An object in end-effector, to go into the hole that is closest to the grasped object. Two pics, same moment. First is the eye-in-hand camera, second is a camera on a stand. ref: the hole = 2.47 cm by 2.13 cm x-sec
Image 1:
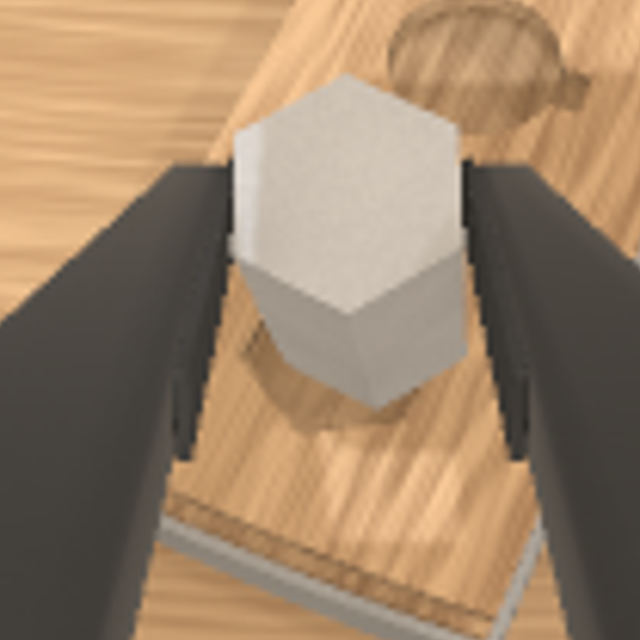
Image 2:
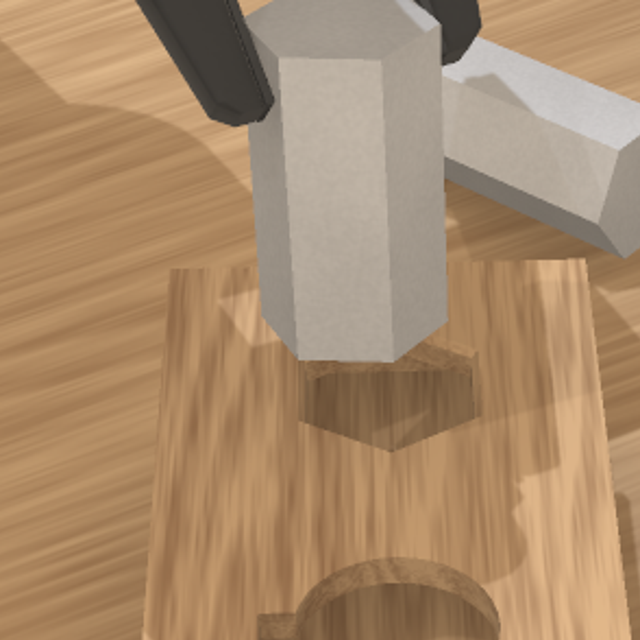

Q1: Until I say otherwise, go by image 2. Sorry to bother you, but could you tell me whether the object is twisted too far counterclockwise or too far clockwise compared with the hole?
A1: Counterclockwise
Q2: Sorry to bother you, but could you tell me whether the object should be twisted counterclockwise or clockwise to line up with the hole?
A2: Clockwise
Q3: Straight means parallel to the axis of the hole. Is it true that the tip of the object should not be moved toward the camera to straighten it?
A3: Yes
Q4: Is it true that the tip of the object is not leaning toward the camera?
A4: No
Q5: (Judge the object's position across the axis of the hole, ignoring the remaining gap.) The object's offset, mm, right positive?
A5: -4.1 mm
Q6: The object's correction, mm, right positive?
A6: 4.1 mm
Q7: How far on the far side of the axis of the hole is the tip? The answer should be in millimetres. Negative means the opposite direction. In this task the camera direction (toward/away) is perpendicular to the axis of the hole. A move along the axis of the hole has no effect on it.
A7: -0.5
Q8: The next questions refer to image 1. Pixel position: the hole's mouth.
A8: (343, 340)
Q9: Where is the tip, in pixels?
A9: (374, 312)
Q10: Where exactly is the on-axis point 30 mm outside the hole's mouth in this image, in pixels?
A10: (331, 232)
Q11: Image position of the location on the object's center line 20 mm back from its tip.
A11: (362, 258)
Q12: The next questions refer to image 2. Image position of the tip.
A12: (354, 318)
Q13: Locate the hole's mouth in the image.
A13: (389, 384)
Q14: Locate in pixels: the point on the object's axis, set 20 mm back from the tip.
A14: (347, 173)
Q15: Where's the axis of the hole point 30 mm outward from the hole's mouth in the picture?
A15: (383, 188)
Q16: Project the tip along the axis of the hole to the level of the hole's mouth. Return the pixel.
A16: (357, 388)
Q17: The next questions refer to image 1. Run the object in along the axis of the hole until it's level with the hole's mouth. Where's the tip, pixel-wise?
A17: (376, 347)
